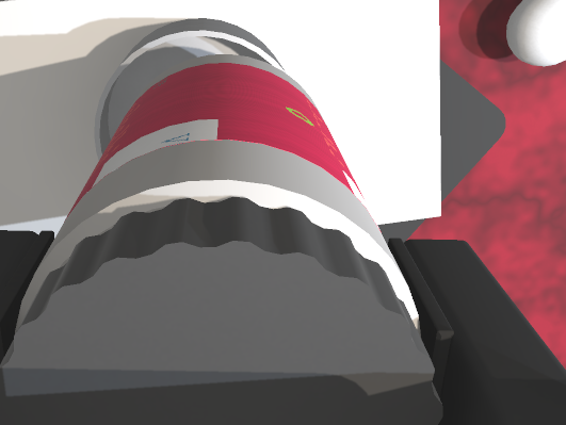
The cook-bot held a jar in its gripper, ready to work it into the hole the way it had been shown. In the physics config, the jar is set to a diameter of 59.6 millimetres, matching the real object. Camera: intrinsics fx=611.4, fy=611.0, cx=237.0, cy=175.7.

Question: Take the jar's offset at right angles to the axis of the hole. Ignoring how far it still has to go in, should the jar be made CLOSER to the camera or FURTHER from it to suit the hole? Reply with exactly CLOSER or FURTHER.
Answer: CLOSER
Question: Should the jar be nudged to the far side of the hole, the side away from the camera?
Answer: No
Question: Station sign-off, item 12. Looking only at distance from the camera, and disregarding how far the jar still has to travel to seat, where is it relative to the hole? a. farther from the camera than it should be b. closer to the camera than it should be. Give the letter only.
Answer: a
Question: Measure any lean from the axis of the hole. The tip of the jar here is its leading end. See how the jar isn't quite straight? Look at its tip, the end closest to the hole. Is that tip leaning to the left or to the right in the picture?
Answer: Right
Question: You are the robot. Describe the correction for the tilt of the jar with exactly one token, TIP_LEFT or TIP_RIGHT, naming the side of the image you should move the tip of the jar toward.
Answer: TIP_LEFT
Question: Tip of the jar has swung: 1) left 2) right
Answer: 2
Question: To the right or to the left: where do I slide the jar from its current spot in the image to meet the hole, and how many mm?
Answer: To the left, 7 mm
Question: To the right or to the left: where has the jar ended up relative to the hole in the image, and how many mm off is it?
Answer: To the right, 7 mm
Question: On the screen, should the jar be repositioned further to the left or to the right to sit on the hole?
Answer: It should be repositioned further to the left.
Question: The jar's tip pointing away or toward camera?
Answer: toward
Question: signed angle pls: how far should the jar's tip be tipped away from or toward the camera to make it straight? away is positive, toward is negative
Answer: +2°
